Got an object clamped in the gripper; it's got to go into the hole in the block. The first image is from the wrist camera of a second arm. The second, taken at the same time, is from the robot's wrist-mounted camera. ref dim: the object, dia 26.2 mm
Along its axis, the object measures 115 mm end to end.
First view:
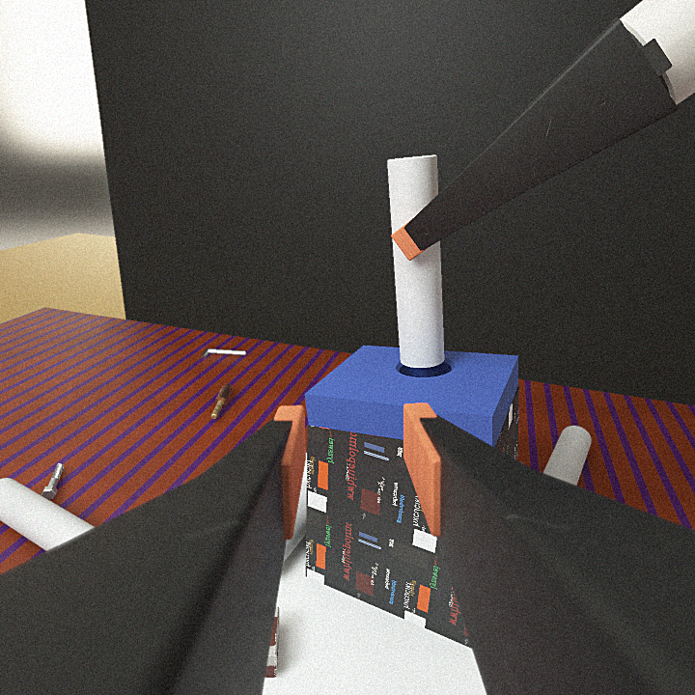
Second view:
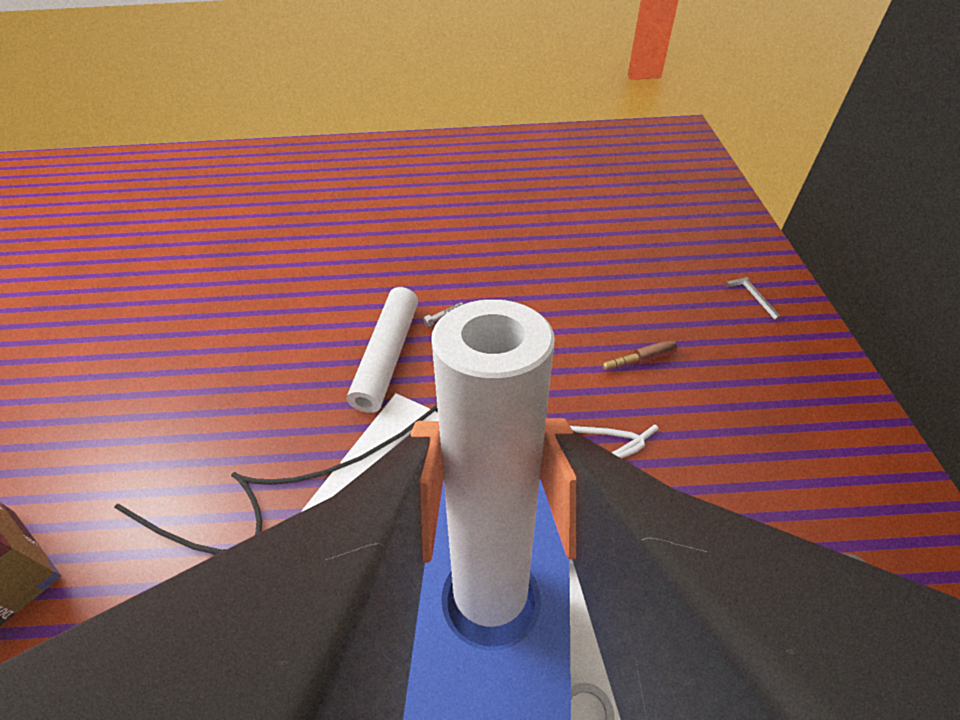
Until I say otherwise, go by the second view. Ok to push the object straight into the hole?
Yes. It's lined up and straight, so slide it straight in.

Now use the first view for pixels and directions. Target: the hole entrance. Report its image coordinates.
[425, 365]

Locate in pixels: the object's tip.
[422, 359]

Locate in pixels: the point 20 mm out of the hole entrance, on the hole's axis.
[423, 334]

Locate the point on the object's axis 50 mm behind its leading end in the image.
[418, 278]

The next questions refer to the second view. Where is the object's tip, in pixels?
[490, 588]

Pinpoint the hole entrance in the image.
[491, 597]

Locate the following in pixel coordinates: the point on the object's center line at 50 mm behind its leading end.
[491, 507]

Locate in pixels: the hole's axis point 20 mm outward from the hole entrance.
[491, 569]

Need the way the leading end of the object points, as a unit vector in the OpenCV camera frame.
[0.01, 0.76, 0.65]

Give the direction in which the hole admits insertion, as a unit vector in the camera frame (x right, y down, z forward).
[0.01, 0.76, 0.65]

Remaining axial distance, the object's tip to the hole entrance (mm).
4 mm

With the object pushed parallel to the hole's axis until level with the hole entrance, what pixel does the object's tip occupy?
[490, 593]

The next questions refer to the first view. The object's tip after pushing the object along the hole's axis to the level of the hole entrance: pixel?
[422, 366]

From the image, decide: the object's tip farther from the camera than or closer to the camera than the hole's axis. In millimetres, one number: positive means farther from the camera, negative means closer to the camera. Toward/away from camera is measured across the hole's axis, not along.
0
